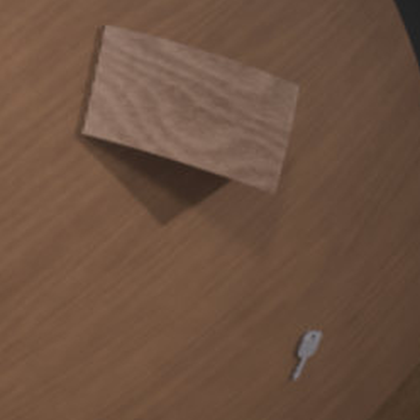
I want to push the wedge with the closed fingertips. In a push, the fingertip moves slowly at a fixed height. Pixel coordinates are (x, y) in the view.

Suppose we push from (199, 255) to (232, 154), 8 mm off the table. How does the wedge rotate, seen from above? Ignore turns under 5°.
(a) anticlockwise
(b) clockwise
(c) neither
a
